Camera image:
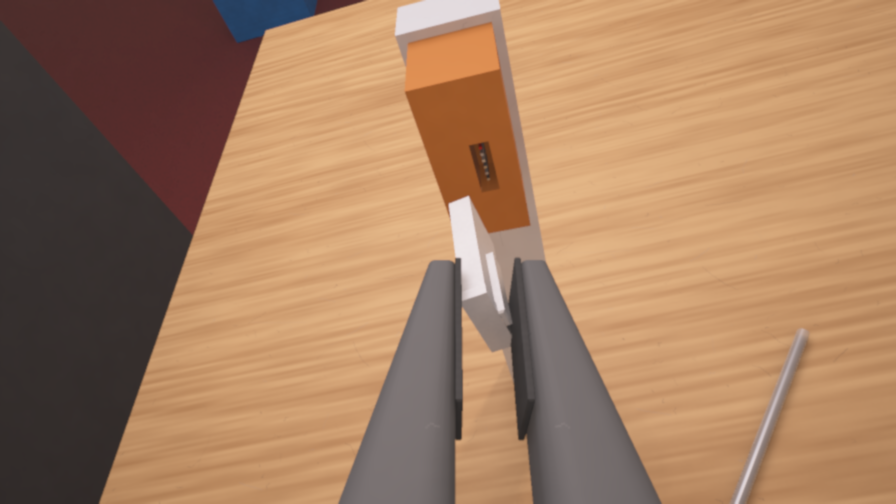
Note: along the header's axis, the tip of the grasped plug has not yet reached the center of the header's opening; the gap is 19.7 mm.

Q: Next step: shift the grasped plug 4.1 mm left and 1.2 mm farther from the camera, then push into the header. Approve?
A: Not yet. That move goes the wrong way. Swing the grasped plug's rear end 4° left and 4° farther from the camera, pivoting on its leading end. Turn it 9° clockwise, as seen from its rear end. Move the grasped plug 4.1 mm right and 1.2 mm farther from the camera. Then slide it straight in.
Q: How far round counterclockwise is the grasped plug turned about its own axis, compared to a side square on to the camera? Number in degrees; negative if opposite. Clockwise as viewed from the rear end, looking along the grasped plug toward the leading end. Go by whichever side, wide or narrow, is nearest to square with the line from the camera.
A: +14
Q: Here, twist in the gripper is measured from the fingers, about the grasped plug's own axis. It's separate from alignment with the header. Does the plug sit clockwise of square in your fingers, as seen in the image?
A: No
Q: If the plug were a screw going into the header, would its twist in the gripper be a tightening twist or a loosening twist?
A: It would be a loosening twist of 23 degrees.
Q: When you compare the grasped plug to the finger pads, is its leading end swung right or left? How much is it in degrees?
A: Left, 5°
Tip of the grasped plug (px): (471, 223)
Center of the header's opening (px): (484, 168)
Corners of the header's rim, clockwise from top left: (468, 145), (488, 141), (500, 188), (481, 192)
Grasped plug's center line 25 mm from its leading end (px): (487, 312)
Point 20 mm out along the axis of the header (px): (491, 226)
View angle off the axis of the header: 39°
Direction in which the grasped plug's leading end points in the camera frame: [-0.09, -0.68, 0.73]
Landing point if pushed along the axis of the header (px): (467, 165)
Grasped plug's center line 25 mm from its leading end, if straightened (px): (478, 319)
